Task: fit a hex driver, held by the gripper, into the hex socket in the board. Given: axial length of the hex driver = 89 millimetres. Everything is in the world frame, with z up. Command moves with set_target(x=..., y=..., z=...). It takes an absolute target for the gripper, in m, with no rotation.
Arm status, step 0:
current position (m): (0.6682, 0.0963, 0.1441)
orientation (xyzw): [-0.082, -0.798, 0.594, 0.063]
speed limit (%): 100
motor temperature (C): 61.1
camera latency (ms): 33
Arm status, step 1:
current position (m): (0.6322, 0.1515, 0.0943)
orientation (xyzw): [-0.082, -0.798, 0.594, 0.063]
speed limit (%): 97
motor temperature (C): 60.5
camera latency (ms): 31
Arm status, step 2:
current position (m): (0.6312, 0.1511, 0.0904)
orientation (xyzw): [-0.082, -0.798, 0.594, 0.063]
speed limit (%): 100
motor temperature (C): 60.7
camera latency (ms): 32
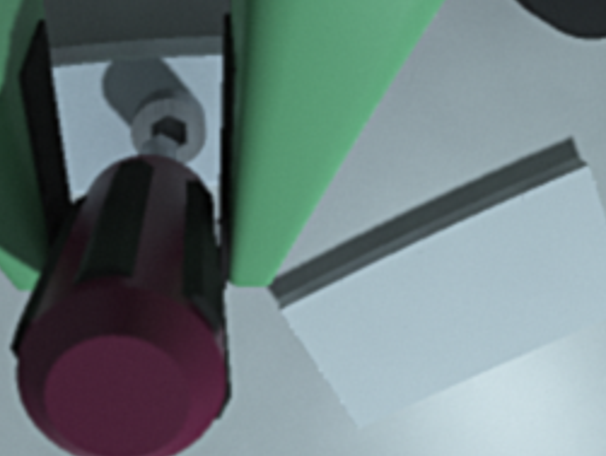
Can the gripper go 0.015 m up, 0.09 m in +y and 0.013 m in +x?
set_target(x=0.6442, y=0.2411, z=0.1054)

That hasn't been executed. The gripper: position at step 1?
(0.6322, 0.1515, 0.0943)
